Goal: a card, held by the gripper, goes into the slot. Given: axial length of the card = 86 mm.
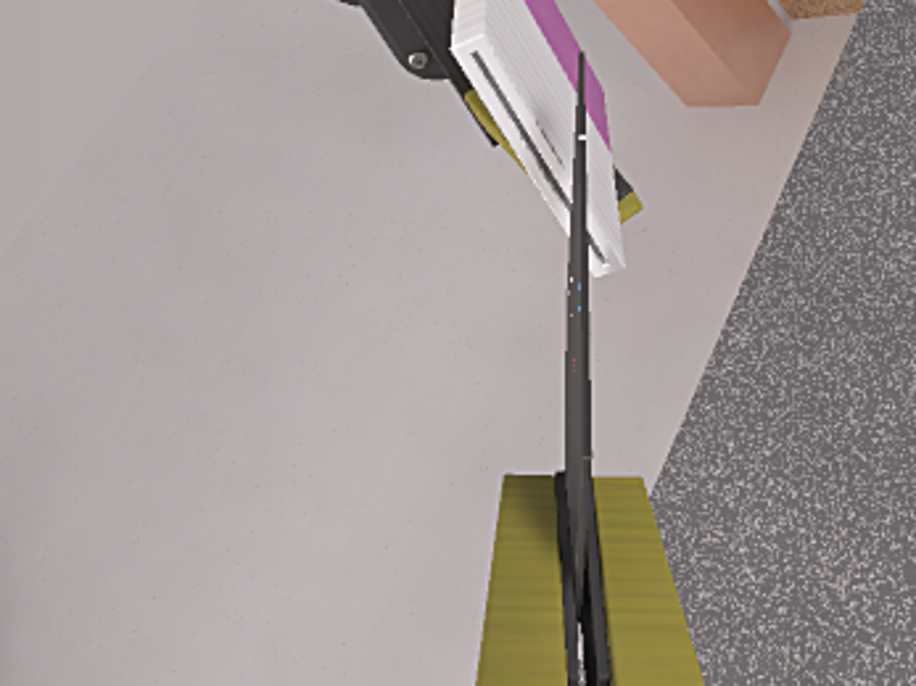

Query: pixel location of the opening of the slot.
[544, 166]
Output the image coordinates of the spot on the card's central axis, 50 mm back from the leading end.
[574, 391]
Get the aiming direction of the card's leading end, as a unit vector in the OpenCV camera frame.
[0.07, -0.47, 0.88]
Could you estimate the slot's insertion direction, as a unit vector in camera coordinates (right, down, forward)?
[0.02, -0.56, 0.83]
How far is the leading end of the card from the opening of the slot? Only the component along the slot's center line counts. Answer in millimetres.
4.7 mm
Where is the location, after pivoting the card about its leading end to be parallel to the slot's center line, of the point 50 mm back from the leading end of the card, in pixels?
[591, 417]
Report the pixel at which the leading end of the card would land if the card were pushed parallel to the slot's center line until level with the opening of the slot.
[573, 170]
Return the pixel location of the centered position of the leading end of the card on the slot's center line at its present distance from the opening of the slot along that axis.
[544, 183]
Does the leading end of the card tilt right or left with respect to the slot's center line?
Right
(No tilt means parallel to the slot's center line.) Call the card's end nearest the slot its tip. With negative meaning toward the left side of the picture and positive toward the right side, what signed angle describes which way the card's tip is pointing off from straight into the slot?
+2°
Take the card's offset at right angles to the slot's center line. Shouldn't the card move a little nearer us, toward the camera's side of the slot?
Yes
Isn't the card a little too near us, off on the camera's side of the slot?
No
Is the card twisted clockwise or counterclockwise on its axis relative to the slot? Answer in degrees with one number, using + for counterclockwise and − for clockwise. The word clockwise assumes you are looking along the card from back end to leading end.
-27
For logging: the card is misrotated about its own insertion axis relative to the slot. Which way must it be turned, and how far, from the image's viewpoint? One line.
counterclockwise 27 degrees
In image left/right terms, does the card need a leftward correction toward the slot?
Yes
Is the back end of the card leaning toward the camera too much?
Yes
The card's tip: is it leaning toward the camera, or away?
away
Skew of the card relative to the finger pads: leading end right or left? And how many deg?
Right, 3°
